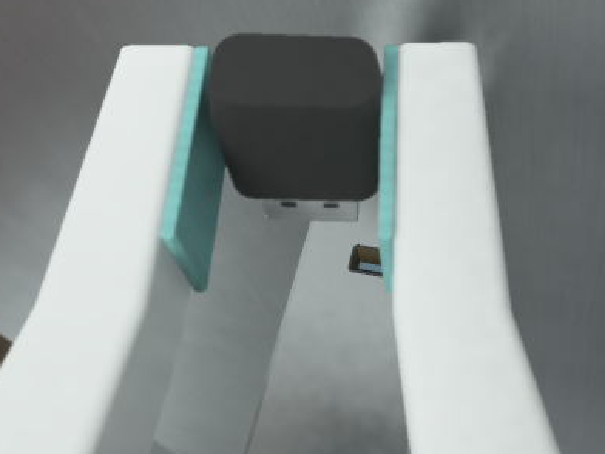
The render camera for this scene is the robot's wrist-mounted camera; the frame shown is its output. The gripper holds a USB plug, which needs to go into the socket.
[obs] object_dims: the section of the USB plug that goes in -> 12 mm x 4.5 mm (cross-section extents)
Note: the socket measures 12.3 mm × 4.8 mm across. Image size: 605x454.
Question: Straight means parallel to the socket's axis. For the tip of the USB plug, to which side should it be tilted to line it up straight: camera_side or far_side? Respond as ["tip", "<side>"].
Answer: ["tip", "camera_side"]
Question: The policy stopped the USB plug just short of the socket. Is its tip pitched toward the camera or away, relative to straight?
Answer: Its tip is pitched away from the camera.
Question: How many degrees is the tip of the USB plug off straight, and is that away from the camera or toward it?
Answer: 6°, away from the camera
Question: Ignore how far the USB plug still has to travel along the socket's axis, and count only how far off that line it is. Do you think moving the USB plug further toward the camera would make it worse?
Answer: Yes
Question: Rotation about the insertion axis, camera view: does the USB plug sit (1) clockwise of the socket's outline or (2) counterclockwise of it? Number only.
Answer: 2
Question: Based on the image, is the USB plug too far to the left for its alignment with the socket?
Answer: Yes
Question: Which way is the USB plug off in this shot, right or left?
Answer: It's off to the left.
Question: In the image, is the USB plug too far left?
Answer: Yes
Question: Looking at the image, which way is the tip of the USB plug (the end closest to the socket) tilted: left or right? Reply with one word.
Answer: left
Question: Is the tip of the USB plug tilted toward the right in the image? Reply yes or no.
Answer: no
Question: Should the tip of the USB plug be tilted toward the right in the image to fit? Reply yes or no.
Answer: yes
